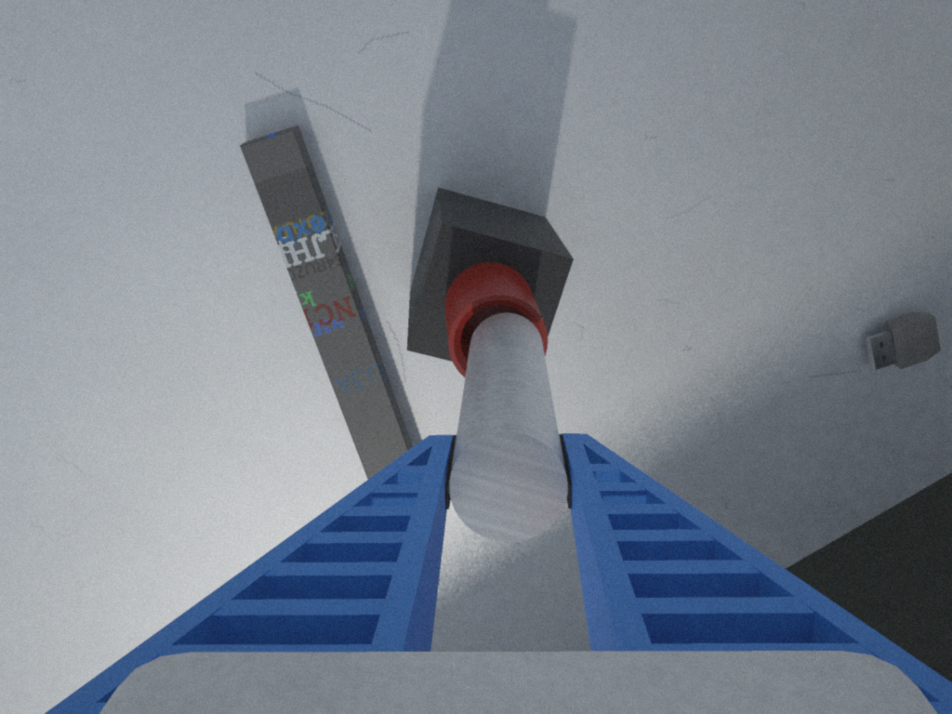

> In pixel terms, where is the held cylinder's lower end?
(506, 348)
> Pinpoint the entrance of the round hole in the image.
(498, 343)
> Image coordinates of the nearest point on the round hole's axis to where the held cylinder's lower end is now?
(500, 352)
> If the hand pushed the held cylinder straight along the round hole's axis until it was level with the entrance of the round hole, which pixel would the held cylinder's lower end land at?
(503, 339)
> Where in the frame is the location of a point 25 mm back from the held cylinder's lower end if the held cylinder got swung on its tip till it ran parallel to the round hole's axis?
(515, 383)
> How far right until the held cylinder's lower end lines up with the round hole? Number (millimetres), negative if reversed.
-1.7
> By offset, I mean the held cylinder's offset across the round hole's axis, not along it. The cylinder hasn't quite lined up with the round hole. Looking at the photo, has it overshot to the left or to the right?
It has overshot to the right.
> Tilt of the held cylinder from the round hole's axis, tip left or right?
Right
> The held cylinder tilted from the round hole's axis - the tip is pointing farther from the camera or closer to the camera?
Farther
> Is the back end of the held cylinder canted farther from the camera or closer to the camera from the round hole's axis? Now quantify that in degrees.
7 degrees closer
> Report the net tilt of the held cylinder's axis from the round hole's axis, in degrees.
8
